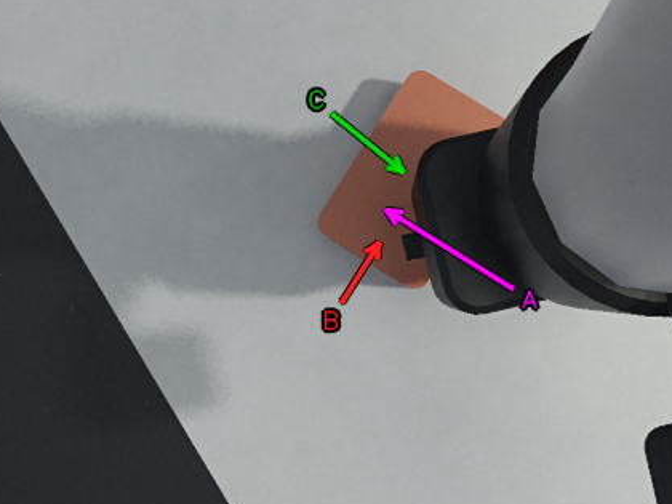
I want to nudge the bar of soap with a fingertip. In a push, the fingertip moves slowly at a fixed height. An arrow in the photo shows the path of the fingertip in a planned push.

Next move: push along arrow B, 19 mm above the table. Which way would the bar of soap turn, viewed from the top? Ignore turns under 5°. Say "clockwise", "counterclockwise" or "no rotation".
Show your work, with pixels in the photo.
The push goes from (342, 301) to (378, 243).
In the photo, it goes mostly up.
The center of mass is at (416, 181).
The push's line passes through the center of mass.
Pushing up, through the center of mass, slides it with almost no turn.
Answer: no rotation
